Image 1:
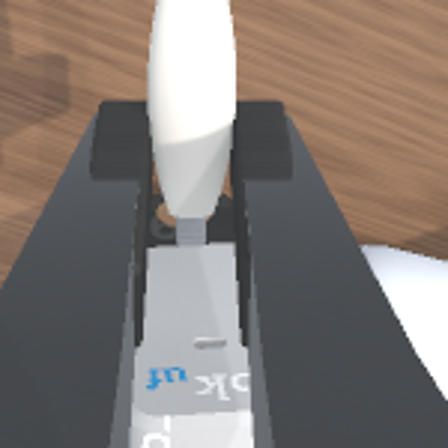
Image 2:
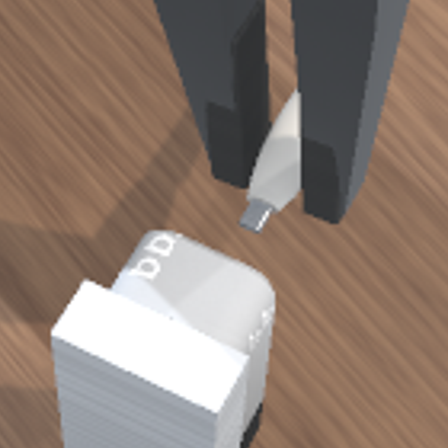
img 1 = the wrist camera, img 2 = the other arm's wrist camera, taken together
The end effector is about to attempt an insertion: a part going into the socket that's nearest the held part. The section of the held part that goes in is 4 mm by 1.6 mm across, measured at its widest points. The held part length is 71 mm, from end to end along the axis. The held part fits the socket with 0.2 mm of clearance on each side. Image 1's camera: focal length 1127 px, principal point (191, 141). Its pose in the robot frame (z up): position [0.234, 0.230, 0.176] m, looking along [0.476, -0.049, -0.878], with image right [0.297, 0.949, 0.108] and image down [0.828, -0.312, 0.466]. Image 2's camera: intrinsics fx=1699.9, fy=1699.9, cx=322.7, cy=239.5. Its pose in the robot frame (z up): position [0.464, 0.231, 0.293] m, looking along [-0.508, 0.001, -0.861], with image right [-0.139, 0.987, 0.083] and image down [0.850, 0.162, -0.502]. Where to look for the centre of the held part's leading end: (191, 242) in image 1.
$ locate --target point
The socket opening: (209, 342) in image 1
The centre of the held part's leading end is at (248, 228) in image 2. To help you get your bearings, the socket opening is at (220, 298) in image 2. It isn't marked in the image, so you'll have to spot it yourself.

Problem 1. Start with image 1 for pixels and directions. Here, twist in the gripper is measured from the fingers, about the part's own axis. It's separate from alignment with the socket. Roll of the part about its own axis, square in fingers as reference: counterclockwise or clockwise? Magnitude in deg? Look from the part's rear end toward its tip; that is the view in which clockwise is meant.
Can't tell exactly from this view: probably between 11° clockwise and 28° counterclockwise. I'd look again from closer, or from another side.

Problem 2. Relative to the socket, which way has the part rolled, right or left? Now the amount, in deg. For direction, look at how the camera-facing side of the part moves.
Can't tell exactly from this view: somewhere between 33° left and 7° right. A closer look or another angle would help.

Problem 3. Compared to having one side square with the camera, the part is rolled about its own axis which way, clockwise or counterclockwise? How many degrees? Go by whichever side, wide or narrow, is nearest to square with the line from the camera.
Hard to tell from this view: probably between 4° clockwise and 35° counterclockwise. A closer look or another angle would help.

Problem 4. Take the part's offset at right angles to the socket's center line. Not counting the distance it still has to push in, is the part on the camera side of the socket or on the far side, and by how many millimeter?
On the far side, 2 mm.

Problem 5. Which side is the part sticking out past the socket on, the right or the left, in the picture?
left

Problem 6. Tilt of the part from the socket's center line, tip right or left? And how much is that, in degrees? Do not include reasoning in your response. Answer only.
0°

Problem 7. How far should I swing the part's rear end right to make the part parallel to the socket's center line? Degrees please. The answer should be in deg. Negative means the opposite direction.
0

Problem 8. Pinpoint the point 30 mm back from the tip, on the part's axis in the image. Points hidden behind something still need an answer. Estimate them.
(192, 43)

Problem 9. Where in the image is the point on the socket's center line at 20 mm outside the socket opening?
(211, 222)

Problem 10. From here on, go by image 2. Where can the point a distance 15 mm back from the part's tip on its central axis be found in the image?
(288, 160)

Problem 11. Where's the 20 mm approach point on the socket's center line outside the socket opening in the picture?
(274, 205)

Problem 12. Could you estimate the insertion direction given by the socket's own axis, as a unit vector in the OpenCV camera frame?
[-0.43, 0.76, -0.49]

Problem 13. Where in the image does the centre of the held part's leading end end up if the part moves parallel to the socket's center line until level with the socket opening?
(206, 299)

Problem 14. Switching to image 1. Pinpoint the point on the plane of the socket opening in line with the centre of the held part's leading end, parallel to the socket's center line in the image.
(191, 333)

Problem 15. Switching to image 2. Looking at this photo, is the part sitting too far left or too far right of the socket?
It's sitting too far left.

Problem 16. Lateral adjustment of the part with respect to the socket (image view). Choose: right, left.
Right
